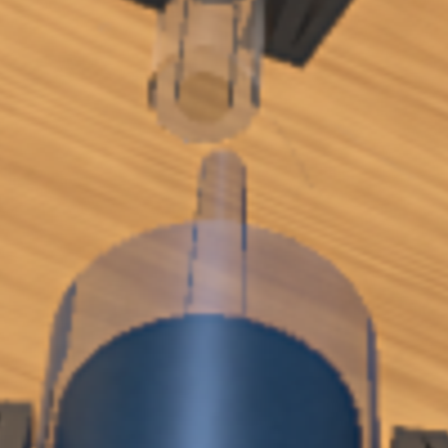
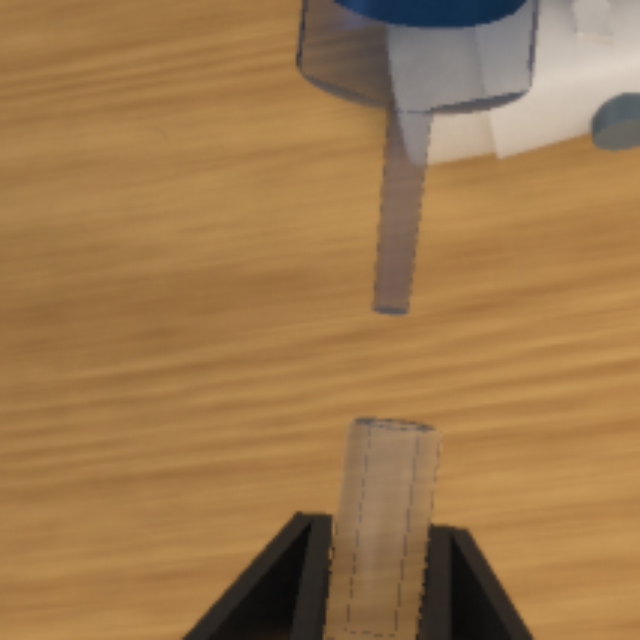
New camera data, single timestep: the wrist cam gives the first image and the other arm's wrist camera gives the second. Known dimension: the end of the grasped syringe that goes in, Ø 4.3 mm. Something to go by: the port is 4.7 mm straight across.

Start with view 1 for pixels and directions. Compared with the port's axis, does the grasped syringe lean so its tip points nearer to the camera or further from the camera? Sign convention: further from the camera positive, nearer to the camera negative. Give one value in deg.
-1.9
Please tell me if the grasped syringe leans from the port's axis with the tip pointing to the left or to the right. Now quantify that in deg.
left, 0.6 degrees
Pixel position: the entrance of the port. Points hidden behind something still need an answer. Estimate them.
(203,98)
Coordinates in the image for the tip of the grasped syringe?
(223,168)
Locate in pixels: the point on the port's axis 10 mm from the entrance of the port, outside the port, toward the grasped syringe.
(198,164)
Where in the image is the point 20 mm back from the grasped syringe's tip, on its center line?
(214,327)
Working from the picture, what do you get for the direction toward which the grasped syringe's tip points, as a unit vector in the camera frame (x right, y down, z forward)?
[0.06, -0.65, 0.75]
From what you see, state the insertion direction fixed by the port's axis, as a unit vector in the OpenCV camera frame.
[0.07, -0.63, 0.77]
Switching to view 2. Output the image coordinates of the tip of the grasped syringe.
(390,311)
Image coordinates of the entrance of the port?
(395,424)
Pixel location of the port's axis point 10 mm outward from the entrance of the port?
(407,321)
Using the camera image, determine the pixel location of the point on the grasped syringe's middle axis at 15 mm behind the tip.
(405,156)
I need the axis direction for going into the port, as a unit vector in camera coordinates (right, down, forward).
[-0.12, 0.99, -0.03]
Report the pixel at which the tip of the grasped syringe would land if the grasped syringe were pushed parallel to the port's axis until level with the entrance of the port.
(377,421)
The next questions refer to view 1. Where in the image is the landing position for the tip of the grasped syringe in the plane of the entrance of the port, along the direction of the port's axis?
(228,97)
